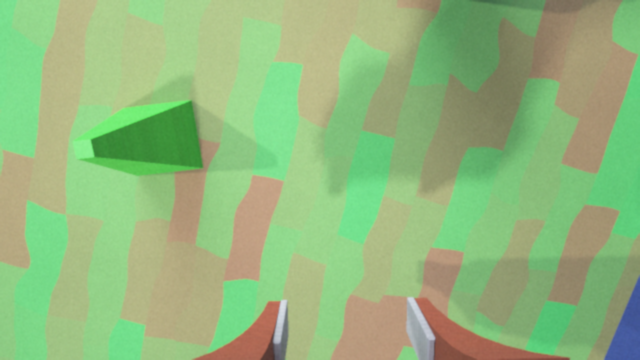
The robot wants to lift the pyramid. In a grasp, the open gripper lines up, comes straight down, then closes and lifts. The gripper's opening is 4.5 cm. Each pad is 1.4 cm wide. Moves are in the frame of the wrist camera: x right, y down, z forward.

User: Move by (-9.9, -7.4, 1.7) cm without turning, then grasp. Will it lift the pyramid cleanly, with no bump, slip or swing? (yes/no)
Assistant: yes

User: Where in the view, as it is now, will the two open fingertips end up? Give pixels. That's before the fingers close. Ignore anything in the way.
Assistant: (59, 129) and (165, 127)

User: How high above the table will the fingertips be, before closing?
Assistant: 5.8 cm

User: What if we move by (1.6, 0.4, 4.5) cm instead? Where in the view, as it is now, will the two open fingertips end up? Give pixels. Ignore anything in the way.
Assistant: (327, 290) and (416, 288)

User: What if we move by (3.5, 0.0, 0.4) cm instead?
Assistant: (379, 313) and (494, 310)

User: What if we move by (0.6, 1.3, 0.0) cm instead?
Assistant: (305, 349) and (423, 347)

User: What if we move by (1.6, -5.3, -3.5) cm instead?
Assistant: (333, 175) and (492, 172)

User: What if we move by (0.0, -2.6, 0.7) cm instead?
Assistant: (289, 245) and (402, 243)

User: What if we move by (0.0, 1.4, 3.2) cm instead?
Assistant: (294, 320) and (390, 317)
